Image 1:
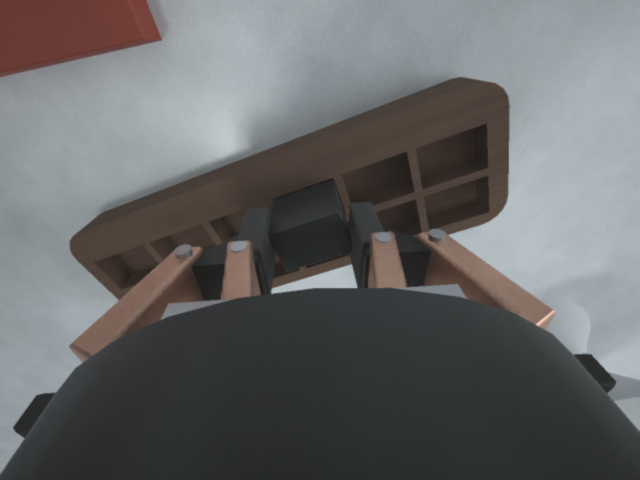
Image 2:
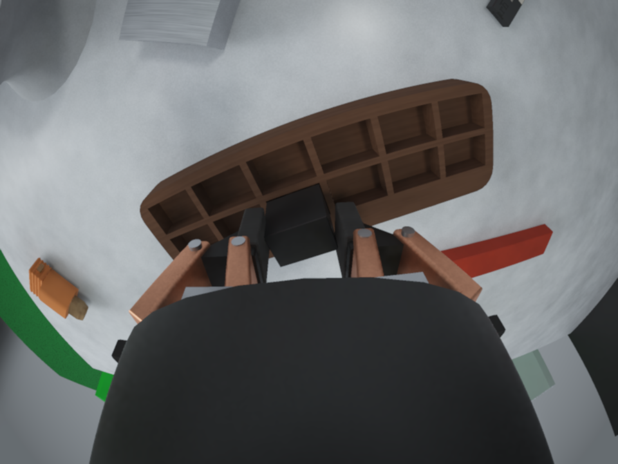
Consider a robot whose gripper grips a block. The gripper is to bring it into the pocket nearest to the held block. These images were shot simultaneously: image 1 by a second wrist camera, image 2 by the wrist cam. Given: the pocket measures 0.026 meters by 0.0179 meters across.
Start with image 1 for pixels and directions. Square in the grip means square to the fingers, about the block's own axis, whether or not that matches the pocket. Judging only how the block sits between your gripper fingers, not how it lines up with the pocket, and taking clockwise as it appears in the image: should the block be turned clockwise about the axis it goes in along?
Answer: Yes

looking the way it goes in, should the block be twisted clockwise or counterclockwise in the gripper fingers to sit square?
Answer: clockwise

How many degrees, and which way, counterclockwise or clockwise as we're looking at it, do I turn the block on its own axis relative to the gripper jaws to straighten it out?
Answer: 17 degrees clockwise
